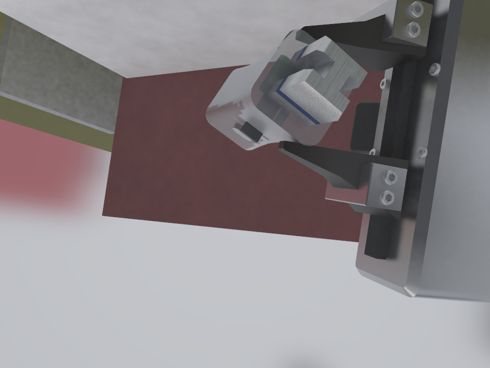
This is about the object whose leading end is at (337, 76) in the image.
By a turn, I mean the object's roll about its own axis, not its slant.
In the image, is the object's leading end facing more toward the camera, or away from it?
toward

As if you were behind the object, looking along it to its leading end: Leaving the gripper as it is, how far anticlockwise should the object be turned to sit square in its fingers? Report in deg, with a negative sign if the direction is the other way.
-25
